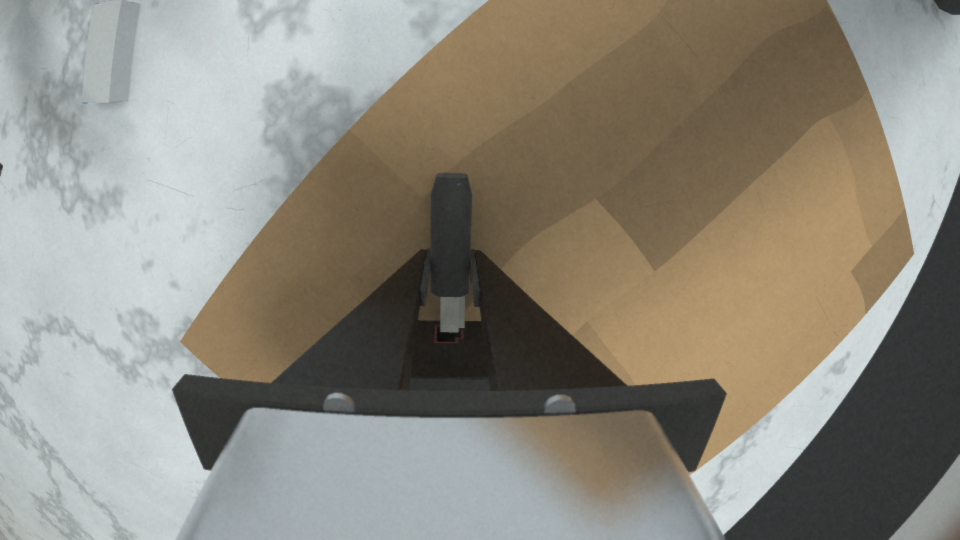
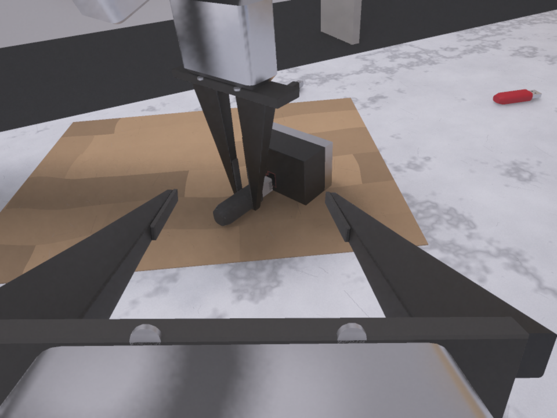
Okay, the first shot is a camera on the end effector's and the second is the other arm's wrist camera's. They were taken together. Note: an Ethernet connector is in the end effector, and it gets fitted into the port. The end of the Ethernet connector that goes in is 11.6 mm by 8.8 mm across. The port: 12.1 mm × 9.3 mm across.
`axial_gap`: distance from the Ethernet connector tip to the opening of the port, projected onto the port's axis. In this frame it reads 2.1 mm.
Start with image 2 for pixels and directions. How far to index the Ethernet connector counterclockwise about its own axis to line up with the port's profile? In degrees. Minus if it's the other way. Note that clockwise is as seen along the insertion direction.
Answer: 0

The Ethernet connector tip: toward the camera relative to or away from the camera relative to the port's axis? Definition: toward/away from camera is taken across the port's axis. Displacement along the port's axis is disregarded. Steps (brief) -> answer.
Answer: Image 2: tip at (269, 183), port at (271, 179)
Image 1: tip at (449, 325), port at (446, 334)
Let g be the gap along the axis, d the offset away from image 2's camera, and s the offset downward in image 2
s ≈ 1.4 mm
In image 2 it looks 3.6 mm out along the axis: 0.81 g + 0.59 d = 3.6
In image 1 it looks 1.3 mm across the axis (right is positive): 0.73 d - 0.69 s = 1.3
Solving: g = 2.2 mm, d = 3.1 mm
Answer: away

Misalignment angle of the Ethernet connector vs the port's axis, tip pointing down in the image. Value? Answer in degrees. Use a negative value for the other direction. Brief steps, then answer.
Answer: Tip at (269, 183)
50 mm back along its center line: (224, 214)
If it were straight, that would be at (224, 214)
The difference has a component of 0.0 px up in the image
At about 1.33 px/mm, that's 0.0 / 1.33 = 0.0 mm
Its back end leans asin(0.0 / 50) = 0° that way
Answer: 0
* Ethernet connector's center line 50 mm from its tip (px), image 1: (451, 194)
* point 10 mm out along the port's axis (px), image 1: (446, 310)
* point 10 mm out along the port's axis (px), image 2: (263, 185)
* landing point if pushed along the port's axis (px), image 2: (271, 181)
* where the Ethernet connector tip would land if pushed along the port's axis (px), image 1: (449, 330)

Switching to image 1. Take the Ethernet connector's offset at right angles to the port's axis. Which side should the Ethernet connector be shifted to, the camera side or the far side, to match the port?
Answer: The camera side, 3.2 mm.

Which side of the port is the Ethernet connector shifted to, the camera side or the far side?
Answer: The far side, 3.2 mm.

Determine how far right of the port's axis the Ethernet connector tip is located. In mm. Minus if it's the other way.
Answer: 1.3

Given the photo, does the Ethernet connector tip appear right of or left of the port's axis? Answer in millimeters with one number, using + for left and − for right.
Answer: -1.3
